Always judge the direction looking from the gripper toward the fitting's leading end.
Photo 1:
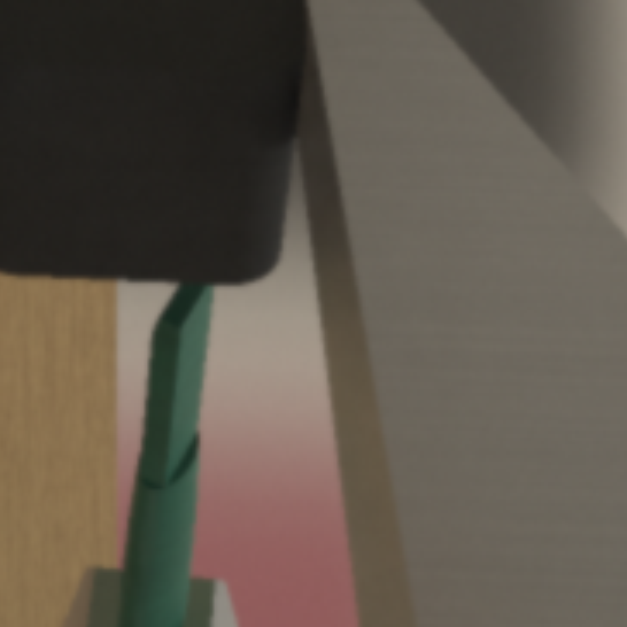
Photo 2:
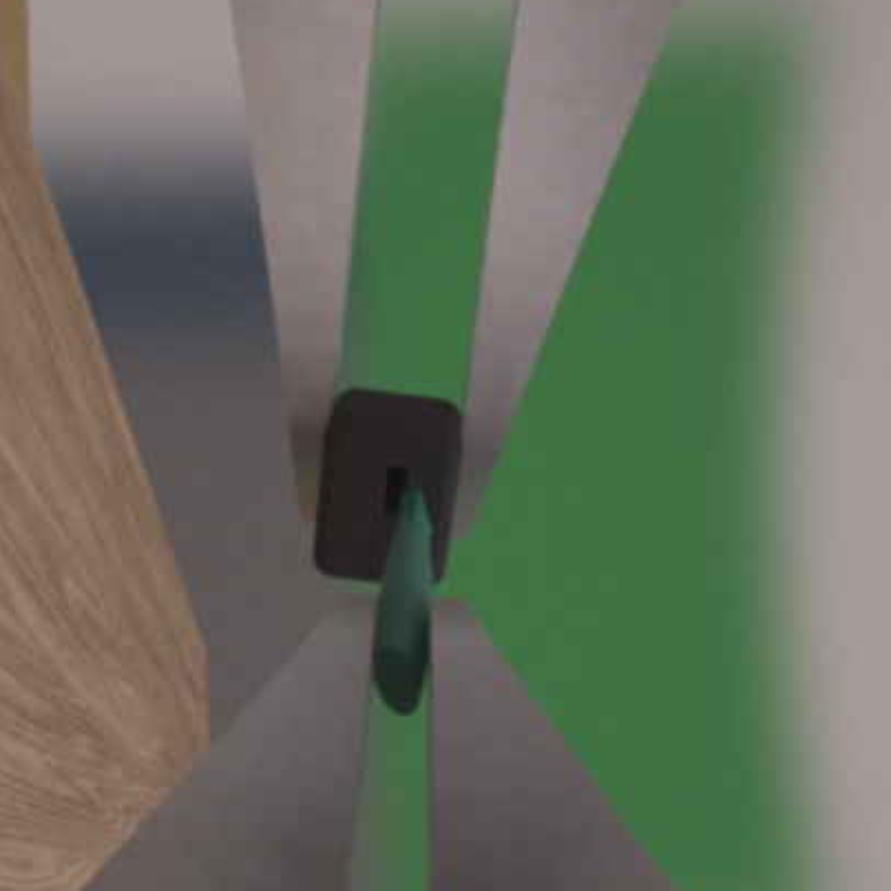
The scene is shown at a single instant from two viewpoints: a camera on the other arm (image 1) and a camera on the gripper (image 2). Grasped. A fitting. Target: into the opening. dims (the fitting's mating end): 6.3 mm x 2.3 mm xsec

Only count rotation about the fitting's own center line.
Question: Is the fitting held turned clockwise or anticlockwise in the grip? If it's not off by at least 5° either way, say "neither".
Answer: Anticlockwise
